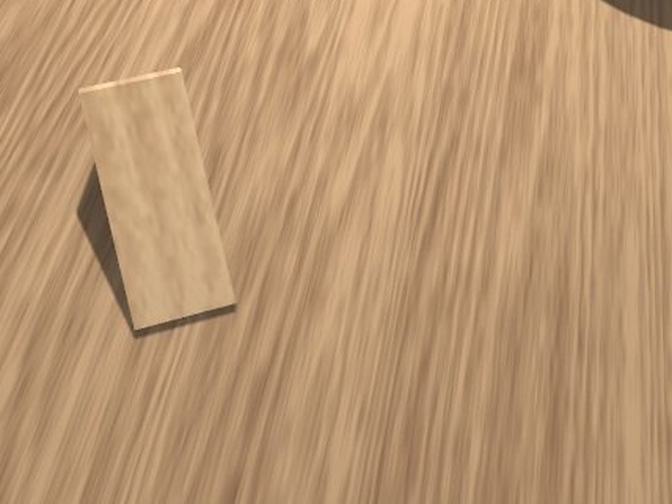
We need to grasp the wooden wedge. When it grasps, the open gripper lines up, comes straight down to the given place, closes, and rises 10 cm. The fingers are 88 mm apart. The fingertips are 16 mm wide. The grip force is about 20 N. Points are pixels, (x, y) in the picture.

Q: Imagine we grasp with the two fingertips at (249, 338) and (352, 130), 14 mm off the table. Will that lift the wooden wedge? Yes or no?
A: No
